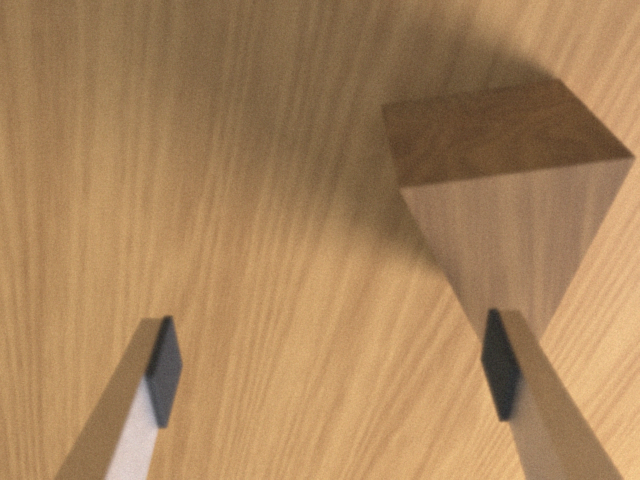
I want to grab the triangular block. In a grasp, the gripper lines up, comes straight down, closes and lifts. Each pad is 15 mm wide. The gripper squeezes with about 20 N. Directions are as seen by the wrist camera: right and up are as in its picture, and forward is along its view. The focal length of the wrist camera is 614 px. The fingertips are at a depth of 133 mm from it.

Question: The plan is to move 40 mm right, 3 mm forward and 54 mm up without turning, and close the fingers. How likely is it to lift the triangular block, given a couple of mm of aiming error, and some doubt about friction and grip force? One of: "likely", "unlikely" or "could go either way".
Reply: could go either way

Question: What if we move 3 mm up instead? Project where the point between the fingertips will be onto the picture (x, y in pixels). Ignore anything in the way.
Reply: (330, 321)

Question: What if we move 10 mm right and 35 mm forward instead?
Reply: (363, 316)

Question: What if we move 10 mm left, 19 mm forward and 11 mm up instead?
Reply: (289, 279)

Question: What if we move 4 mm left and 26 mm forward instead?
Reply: (313, 321)

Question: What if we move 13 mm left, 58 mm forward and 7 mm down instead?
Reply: (283, 330)
